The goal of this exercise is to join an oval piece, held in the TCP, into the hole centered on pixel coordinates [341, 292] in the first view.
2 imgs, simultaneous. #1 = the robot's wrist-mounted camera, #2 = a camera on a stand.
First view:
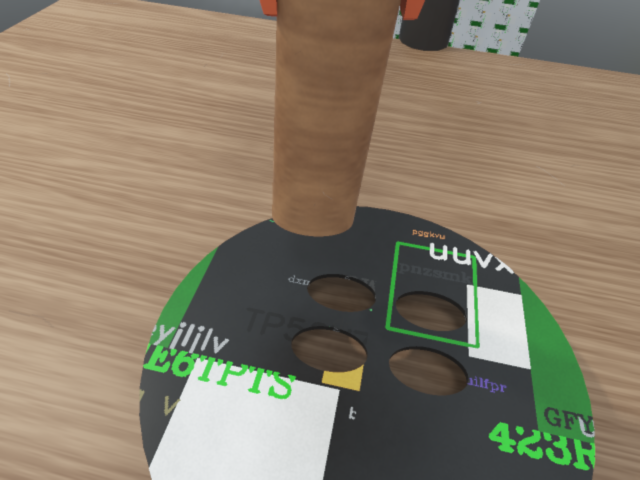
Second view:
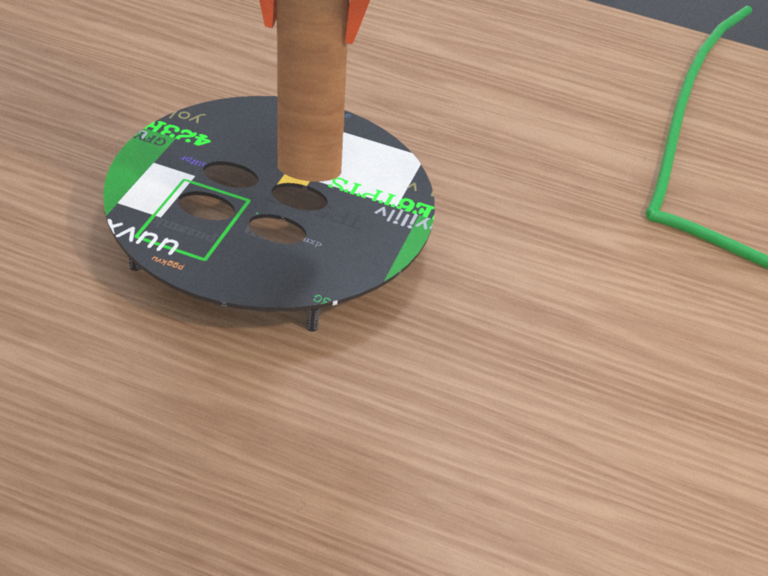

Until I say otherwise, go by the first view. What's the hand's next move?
Swing the oval piece's tail end 2° to the left, pivoting on its bottom. Twist it 11° clockwise, as seen from its tail end. Move the oval piece 12 mm to the right and 1 mm nearer to the camera. Then guide it straight in.
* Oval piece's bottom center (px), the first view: (312, 217)
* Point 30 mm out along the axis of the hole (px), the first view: (350, 236)
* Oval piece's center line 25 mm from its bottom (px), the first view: (320, 151)
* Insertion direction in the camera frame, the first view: [-0.05, 0.68, 0.73]
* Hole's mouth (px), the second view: (277, 228)
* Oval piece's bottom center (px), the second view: (309, 168)
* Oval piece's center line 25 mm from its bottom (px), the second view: (310, 115)
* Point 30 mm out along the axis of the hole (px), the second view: (279, 172)
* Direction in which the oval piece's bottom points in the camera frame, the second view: [-0.07, 0.72, 0.69]
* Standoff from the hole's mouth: 36 mm
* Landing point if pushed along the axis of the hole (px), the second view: (304, 236)
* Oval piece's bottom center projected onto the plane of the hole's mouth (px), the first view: (308, 286)
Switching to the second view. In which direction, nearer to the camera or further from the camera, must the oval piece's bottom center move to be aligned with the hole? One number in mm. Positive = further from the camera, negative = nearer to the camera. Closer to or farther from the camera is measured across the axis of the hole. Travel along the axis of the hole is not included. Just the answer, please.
4
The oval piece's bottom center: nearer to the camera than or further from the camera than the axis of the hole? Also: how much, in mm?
4 mm nearer
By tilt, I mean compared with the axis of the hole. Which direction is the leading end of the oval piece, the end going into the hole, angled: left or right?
right
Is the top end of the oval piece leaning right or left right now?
Left
